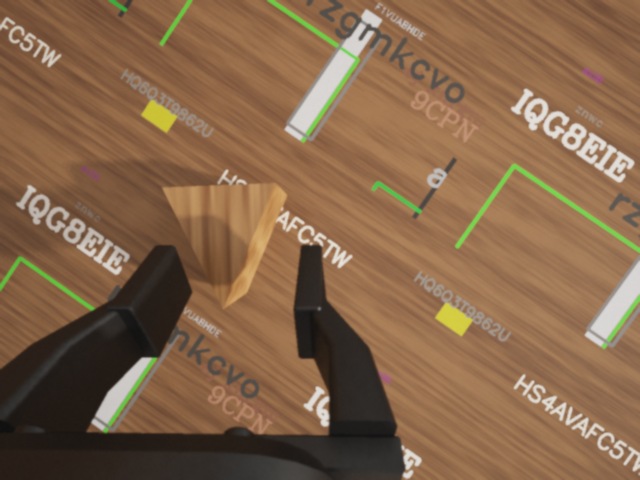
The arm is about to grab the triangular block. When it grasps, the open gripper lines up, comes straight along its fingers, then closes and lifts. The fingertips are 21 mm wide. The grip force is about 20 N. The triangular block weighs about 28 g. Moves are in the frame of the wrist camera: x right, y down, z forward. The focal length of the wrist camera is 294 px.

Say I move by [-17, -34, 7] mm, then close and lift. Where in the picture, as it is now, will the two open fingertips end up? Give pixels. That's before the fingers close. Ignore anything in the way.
[151, 183] and [261, 182]

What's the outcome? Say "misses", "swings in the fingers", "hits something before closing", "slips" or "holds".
misses

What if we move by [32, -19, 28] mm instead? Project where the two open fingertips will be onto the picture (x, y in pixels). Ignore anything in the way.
[279, 224] and [373, 223]

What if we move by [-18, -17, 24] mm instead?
[168, 226] and [264, 226]

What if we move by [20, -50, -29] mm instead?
[209, 99] and [370, 96]

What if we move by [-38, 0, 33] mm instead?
[137, 263] and [227, 263]
